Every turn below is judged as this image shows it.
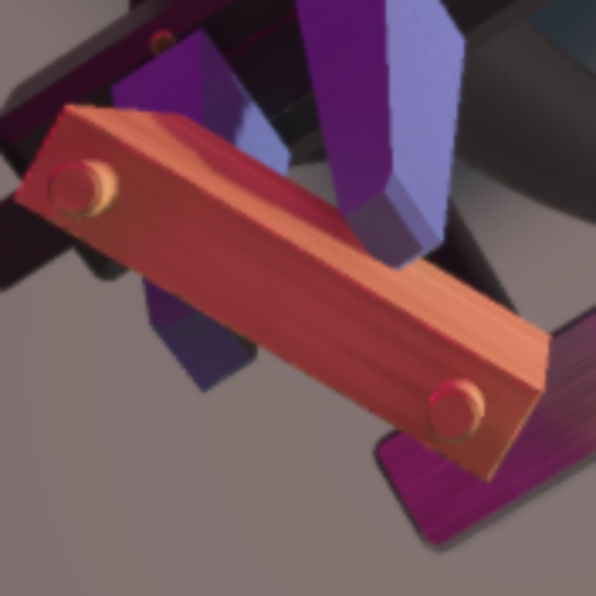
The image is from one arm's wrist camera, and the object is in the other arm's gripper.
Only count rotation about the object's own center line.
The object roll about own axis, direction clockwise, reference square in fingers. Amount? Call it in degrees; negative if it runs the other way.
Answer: -27
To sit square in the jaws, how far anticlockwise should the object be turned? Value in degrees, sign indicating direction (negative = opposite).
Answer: -27
